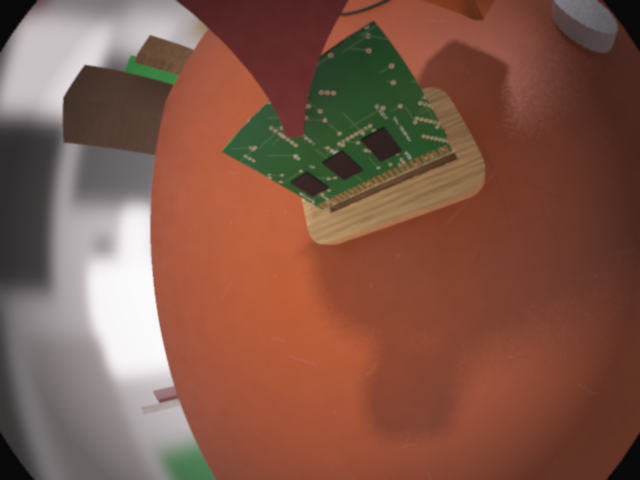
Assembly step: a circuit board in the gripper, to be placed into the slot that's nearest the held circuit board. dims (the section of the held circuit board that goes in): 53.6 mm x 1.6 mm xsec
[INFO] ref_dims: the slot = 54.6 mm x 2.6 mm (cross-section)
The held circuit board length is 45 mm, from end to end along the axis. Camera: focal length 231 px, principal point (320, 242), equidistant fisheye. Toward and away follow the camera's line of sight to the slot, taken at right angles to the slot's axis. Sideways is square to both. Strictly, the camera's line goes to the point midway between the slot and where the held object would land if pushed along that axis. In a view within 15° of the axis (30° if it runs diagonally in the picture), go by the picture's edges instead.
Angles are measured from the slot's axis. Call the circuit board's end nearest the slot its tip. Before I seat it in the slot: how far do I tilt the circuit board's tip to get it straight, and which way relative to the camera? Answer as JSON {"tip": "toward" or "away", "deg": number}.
{"tip": "away", "deg": 14}

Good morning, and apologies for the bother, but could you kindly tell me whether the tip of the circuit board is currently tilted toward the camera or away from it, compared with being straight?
Toward

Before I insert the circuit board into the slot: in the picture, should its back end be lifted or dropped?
Dropped
